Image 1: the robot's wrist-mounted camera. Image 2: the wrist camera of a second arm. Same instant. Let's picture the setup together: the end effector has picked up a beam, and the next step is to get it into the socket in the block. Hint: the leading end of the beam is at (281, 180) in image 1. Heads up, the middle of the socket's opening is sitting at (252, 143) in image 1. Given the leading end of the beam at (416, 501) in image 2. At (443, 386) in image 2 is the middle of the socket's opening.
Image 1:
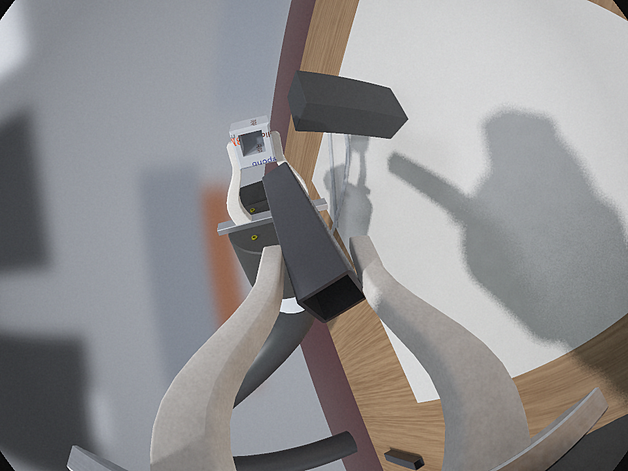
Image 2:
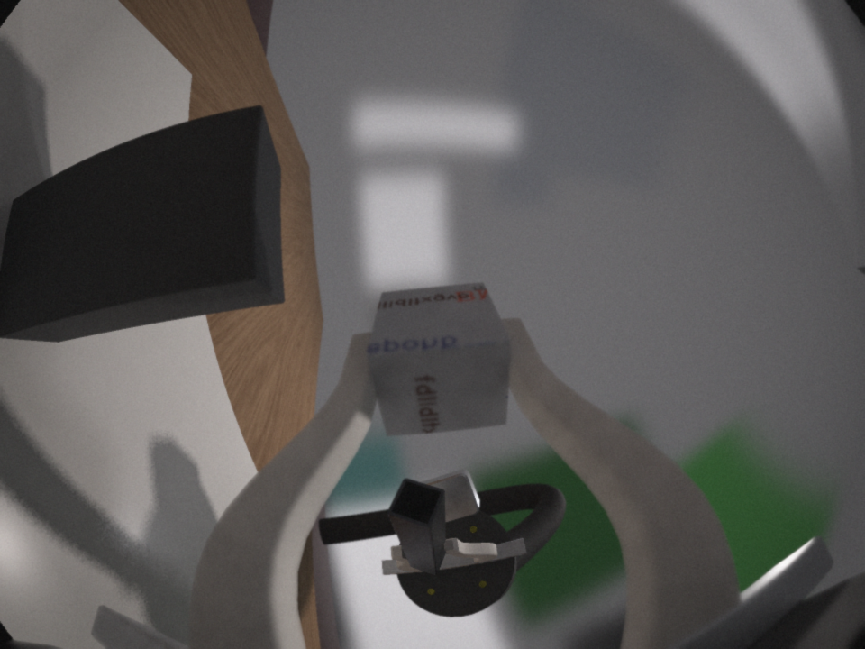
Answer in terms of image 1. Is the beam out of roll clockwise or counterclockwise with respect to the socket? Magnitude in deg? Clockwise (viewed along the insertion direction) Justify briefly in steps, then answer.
Across its tip, its midline runs from (269, 188) to (293, 172)
Matched to the socket, that would run from (267, 184) to (295, 176)
So it's rolled about 23° counterclockwise
=> counterclockwise, 23°
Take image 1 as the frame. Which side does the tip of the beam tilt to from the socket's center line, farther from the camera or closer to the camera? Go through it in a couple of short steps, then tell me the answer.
Tip at (281, 180)
50 mm back along its center line: (306, 236)
If it were straight, that would be at (301, 248)
The difference has a component of 10.2 px closer to the camera
At about 2.09 px/mm, that's 10.2 / 2.09 = 4.9 mm
Its back end leans asin(4.9 / 50) = 6° that way, so its tip points farther from the camera
=> farther
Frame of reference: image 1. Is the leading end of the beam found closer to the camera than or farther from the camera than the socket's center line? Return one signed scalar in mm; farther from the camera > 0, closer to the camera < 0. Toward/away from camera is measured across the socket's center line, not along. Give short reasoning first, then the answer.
Image 1: tip at (281, 180), socket at (252, 143)
Image 2: tip at (416, 501), socket at (443, 386)
Let g be the gap along the axis, d the offset away from image 1's camera, and s the offset to the right in image 1
s ≈ 12.6 mm
In image 1 it looks 20.0 mm out along the axis: 0.33 g + 0.94 d - 0.12 s = 20.0
In image 2 it looks 37.6 mm out along the axis: 0.77 g + 0.64 d + 0.03 s = 37.6
Solving: g = 41.4 mm, d = 8.4 mm
=> 8.4
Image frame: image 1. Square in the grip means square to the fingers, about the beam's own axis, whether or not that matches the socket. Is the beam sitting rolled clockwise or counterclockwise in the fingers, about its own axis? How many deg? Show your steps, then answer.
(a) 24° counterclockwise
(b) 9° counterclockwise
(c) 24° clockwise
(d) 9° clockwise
Across its tip, its midline runs from (269, 188) to (293, 172)
Square in the fingers, that would run from (267, 183) to (295, 177)
So it's rolled about 24° counterclockwise
=> a
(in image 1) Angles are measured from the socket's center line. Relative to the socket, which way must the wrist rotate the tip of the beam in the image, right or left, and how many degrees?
Right, 3 degrees
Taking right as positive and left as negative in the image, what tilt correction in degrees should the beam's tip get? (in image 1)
3°
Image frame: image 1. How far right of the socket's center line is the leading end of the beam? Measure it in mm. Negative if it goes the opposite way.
12.6
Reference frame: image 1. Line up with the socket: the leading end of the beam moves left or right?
left
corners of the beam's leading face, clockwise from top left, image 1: (260, 178), (285, 160), (301, 182), (277, 198)
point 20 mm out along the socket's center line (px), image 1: (252, 154)
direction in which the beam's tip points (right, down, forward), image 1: [-0.28, -0.57, 0.77]
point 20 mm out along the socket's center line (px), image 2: (448, 437)
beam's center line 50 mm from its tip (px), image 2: (425, 544)
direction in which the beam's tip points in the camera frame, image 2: [-0.04, -0.82, -0.56]
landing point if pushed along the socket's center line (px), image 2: (394, 414)
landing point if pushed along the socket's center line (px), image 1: (273, 151)
